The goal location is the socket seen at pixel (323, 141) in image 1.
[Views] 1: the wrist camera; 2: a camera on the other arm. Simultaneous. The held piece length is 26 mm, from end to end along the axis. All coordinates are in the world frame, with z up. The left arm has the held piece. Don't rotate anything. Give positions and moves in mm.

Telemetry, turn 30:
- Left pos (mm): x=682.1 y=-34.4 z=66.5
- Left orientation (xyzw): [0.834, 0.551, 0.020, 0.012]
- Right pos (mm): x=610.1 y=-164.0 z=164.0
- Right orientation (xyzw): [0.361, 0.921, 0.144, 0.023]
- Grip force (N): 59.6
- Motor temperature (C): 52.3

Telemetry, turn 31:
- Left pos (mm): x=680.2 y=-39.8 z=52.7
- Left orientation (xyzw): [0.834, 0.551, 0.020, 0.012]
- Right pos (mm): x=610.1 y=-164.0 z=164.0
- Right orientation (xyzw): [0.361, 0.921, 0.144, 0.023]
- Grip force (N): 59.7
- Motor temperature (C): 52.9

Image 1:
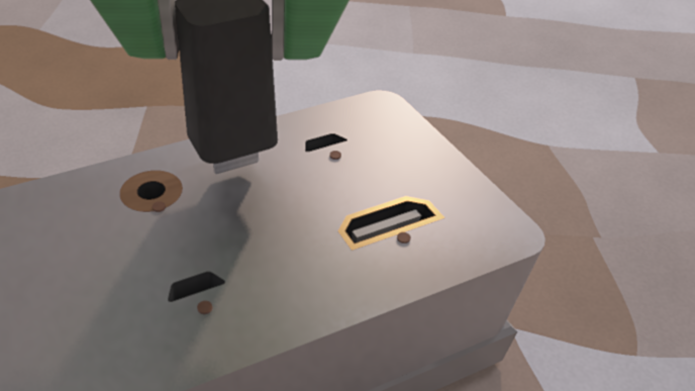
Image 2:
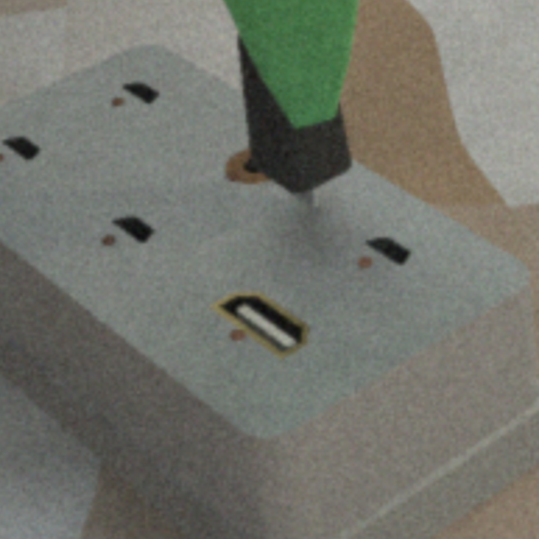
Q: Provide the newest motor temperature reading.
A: 52.9 C
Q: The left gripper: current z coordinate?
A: 52.7
